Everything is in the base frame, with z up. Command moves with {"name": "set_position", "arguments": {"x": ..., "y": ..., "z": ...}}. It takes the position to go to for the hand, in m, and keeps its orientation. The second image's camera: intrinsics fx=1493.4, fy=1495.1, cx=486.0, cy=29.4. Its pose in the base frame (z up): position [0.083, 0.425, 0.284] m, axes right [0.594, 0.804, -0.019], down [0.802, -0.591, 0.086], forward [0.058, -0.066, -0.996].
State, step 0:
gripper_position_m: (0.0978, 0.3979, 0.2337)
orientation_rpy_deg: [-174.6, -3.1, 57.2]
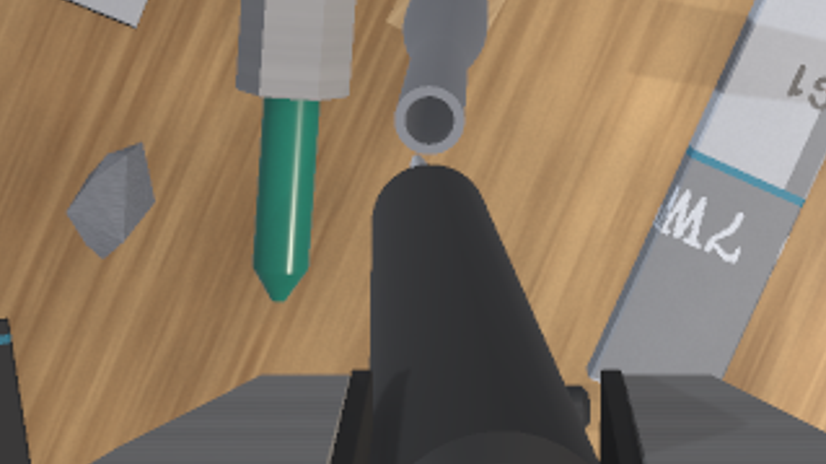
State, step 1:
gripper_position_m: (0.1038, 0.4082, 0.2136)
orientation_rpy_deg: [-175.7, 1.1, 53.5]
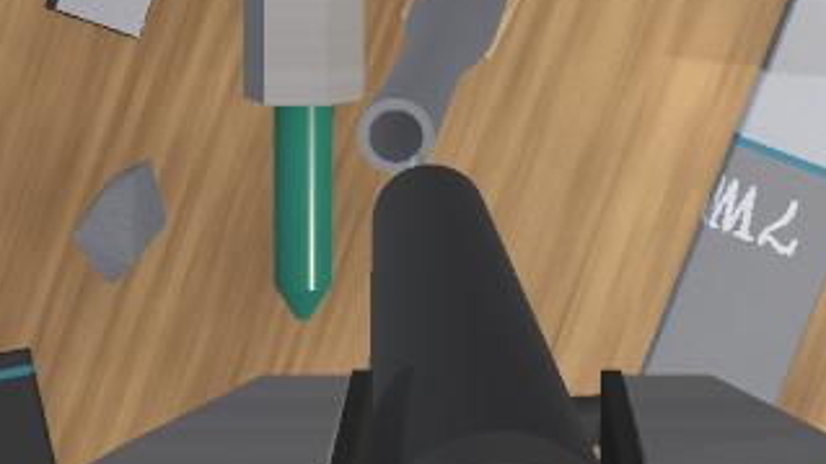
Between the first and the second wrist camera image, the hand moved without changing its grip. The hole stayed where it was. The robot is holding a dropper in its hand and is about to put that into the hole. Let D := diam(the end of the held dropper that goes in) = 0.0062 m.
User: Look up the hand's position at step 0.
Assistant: (0.0978, 0.3979, 0.2337)
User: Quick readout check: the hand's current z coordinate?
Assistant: 0.2136
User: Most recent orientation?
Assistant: [-175.7, 1.1, 53.5]
